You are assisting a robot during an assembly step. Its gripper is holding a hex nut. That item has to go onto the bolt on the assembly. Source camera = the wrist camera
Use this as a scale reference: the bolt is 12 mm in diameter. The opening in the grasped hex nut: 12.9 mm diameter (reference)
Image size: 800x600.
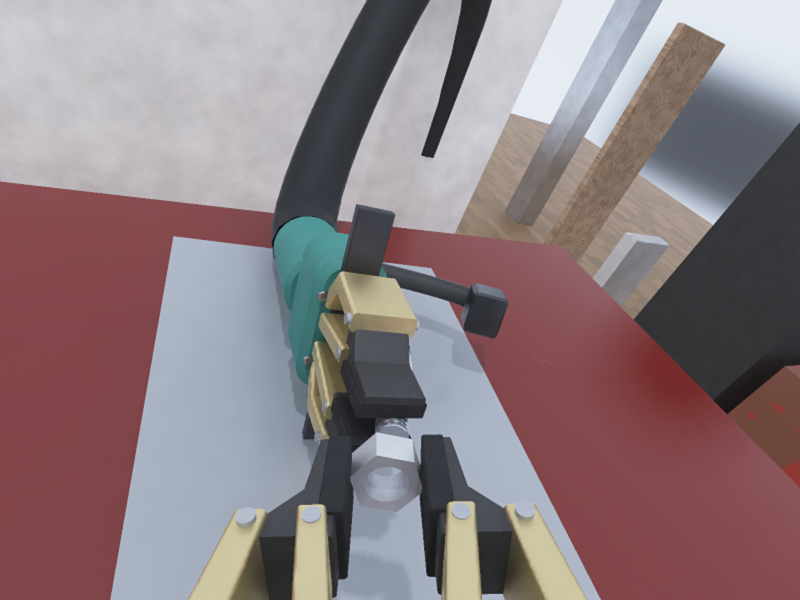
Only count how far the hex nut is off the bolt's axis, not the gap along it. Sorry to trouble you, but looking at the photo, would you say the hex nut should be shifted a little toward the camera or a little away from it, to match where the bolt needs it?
away
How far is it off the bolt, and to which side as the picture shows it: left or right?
2.1 mm to the left
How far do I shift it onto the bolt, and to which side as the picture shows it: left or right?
2.1 mm to the right
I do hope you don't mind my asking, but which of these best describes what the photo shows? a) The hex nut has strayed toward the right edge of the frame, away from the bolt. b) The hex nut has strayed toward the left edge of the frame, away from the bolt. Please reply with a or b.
b
